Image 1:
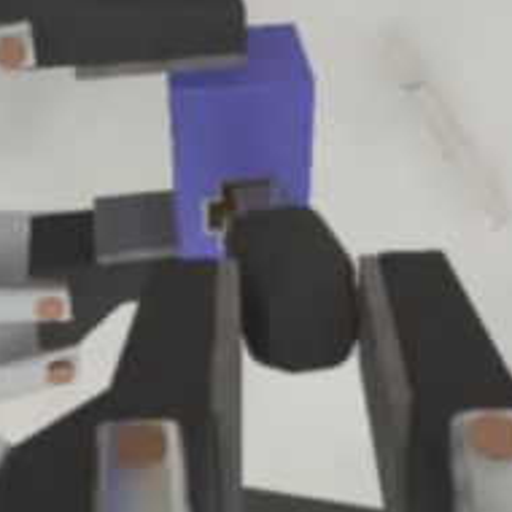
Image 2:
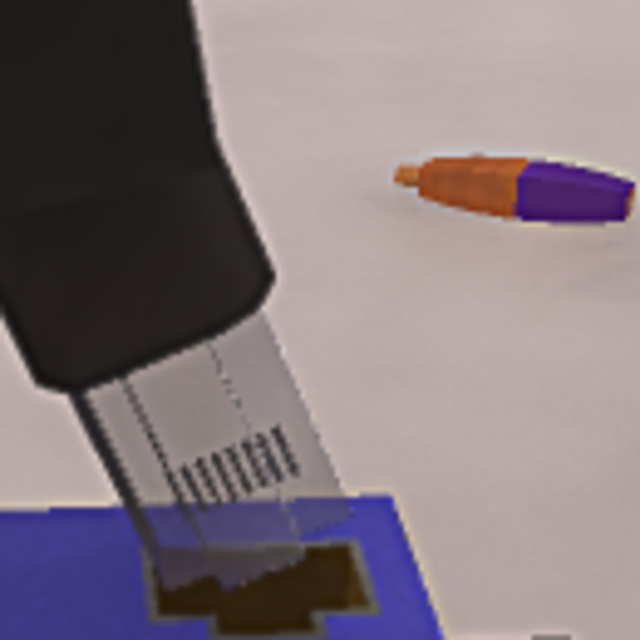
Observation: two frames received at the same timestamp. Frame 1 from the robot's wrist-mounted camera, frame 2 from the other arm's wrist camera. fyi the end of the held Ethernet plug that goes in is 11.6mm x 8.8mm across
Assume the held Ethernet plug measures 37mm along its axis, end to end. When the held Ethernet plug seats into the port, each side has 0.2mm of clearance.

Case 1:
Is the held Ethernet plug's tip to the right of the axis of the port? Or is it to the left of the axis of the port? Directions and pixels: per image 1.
right
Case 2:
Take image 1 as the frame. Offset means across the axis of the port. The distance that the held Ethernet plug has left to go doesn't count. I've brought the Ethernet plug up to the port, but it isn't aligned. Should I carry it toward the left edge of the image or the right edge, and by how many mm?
The left edge, 1.9 mm
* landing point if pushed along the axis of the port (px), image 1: (258, 212)
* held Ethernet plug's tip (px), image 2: (253, 529)
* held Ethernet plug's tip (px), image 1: (260, 222)
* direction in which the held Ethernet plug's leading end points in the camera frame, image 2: [0.43, 0.82, 0.37]
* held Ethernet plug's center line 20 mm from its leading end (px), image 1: (284, 272)
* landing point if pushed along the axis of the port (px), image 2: (253, 562)
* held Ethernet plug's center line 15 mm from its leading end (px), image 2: (152, 316)
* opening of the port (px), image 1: (245, 213)
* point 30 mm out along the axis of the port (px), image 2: (259, 80)
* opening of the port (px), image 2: (256, 580)
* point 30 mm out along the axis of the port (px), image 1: (276, 373)
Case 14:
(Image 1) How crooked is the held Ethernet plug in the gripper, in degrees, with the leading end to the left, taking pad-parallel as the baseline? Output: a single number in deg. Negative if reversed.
8.3
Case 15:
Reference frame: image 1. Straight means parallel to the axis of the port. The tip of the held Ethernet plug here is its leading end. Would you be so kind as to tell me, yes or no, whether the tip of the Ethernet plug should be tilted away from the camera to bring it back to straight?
No
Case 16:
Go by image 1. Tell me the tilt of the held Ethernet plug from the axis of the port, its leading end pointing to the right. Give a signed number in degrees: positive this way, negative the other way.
-4.4
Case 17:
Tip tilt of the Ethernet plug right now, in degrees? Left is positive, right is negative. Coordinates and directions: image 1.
+4.4°
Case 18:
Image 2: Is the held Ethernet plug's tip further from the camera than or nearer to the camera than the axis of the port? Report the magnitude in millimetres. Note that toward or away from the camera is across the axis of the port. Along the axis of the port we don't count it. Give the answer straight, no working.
1.9 mm further
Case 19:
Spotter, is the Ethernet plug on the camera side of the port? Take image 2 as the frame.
No
